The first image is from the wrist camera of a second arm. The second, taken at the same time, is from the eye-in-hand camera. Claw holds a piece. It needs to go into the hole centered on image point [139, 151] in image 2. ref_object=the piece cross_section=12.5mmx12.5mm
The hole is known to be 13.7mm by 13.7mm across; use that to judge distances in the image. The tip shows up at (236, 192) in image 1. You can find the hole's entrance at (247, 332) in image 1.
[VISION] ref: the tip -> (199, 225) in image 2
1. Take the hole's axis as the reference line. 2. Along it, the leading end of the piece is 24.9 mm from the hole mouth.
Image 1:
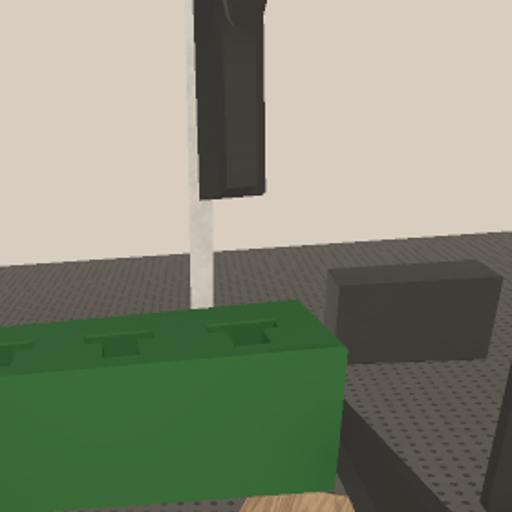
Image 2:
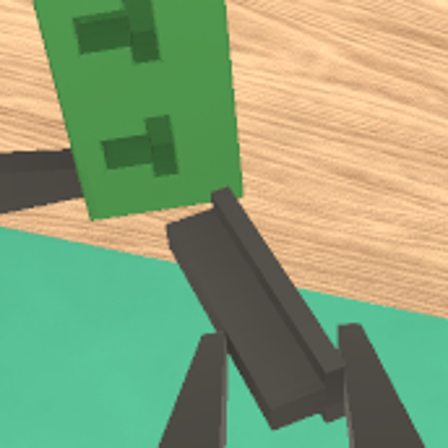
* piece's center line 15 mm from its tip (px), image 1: (234, 108)
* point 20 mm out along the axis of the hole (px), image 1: (249, 227)
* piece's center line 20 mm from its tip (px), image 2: (243, 297)
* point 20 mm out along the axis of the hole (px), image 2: (145, 218)
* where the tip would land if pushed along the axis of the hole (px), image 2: (187, 141)
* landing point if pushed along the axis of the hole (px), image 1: (234, 318)
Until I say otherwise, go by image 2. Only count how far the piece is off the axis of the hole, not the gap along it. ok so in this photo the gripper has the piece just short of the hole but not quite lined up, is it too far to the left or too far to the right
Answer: too far to the right
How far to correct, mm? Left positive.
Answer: 9.6 mm
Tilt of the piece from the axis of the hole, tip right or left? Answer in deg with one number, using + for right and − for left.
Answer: -15.9
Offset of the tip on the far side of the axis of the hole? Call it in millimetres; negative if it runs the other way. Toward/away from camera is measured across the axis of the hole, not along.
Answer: -1.1
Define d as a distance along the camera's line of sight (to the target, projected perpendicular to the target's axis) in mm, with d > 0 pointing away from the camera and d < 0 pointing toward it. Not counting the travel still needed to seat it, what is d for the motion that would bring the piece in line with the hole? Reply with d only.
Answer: 1.1
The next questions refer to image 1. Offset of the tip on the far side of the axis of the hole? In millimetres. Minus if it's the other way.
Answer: 9.3
